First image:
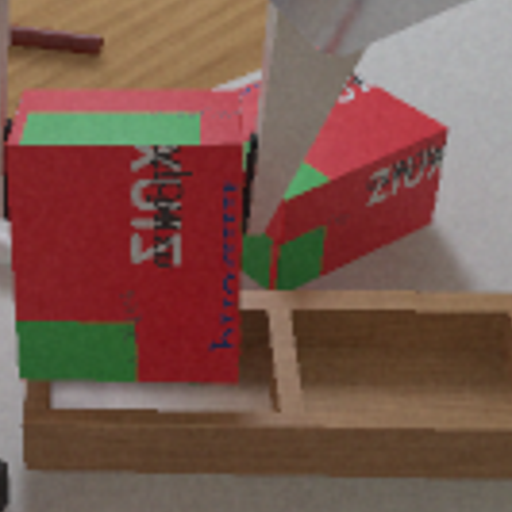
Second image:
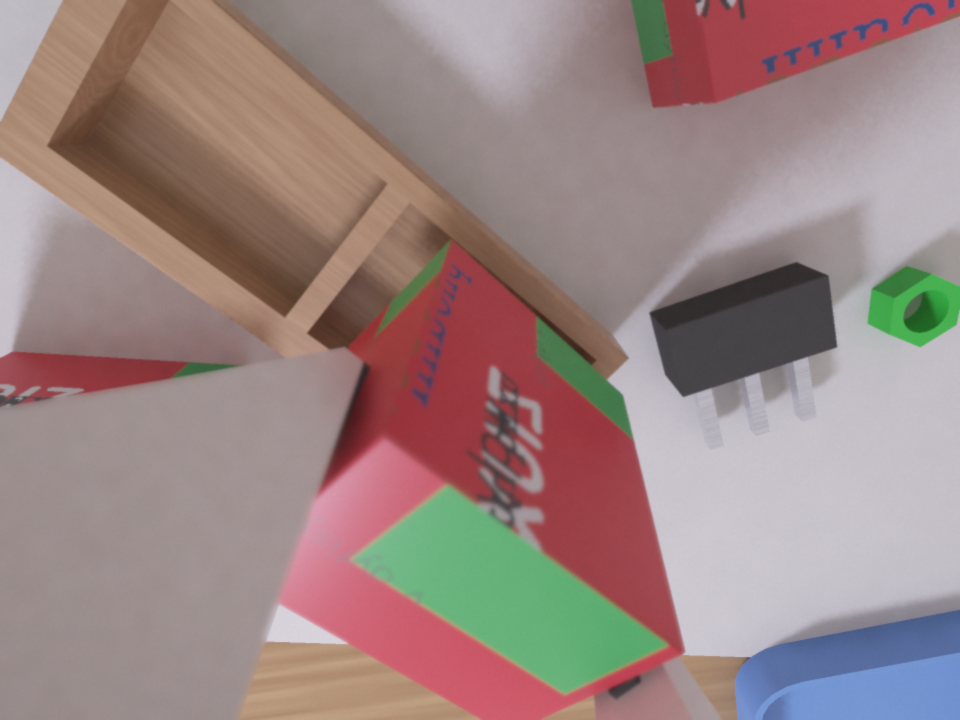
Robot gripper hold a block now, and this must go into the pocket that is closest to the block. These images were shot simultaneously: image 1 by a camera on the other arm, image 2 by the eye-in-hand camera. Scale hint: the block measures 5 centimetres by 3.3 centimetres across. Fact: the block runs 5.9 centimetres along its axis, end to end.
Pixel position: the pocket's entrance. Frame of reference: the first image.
(161,356)
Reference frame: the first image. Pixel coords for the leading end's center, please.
(131,345)
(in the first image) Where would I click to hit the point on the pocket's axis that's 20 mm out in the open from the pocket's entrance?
(163,293)
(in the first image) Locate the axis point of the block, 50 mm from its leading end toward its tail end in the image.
(127,154)
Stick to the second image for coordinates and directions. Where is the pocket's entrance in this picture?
(454,347)
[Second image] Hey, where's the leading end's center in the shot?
(487,369)
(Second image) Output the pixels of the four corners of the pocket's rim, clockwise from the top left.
(409,202), (596,360), (490,466), (306,333)
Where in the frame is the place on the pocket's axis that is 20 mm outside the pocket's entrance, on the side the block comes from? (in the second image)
(452,384)
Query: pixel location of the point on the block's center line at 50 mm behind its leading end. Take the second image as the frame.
(465,557)
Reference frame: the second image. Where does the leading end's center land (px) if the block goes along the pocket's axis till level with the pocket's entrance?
(486,358)
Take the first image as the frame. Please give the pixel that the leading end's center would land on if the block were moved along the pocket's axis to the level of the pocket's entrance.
(130,363)
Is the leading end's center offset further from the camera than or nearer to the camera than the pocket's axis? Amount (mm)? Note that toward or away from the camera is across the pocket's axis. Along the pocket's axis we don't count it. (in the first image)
Nearer, 2.6 mm
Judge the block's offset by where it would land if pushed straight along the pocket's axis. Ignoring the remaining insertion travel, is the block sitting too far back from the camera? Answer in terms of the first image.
No.
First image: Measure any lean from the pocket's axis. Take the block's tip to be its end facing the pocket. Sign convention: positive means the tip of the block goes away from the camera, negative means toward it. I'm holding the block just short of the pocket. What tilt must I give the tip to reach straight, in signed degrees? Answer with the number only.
10
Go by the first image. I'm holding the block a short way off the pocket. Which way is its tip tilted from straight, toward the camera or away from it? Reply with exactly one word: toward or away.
toward
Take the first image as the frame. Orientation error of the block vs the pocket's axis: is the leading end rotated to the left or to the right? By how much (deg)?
Right, 2°
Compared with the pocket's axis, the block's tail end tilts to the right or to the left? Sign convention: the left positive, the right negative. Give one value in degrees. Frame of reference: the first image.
2
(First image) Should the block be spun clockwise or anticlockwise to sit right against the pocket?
anticlockwise
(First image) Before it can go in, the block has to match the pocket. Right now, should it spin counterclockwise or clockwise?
counterclockwise
